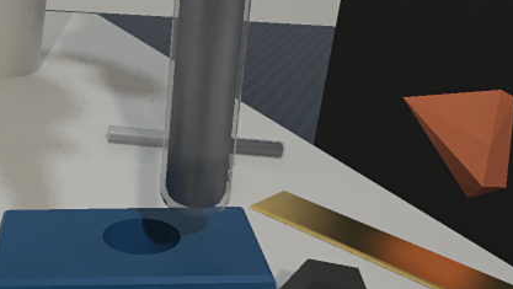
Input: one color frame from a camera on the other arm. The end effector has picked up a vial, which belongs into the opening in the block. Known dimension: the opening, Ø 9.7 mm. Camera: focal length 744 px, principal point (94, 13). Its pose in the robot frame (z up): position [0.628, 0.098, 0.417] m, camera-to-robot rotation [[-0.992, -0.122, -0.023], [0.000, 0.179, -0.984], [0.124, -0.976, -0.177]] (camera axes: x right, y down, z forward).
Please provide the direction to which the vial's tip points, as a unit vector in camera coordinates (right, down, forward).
[-0.05, 0.96, 0.27]
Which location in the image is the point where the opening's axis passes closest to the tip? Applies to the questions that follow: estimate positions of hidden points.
(141, 194)
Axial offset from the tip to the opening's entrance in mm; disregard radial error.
5.4 mm
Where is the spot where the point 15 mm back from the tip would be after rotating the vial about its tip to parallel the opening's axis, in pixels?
(194, 79)
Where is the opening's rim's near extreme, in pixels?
(140, 254)
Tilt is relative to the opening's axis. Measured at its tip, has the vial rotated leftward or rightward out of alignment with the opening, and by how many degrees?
Leftward, 4°
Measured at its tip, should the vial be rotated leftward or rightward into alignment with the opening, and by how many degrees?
Rightward, 4°
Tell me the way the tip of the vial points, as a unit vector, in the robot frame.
[-0.08, -0.09, -0.99]
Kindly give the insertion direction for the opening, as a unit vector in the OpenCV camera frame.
[0.02, 0.98, 0.17]
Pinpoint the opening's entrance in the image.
(141, 235)
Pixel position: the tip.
(194, 200)
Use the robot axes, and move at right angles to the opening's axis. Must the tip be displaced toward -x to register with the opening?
no
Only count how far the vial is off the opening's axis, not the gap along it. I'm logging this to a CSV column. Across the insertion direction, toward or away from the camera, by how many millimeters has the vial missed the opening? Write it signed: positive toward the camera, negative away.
1.4
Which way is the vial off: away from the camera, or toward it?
toward
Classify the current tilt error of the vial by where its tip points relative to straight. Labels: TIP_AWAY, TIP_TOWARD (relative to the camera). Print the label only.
TIP_AWAY
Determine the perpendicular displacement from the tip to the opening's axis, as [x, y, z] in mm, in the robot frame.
[6.2, -2.0, -0.9]
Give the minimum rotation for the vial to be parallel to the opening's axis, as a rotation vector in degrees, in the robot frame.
[6, 4, -1]
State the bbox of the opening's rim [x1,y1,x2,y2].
[102, 218, 180, 254]
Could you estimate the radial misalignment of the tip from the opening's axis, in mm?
6.6
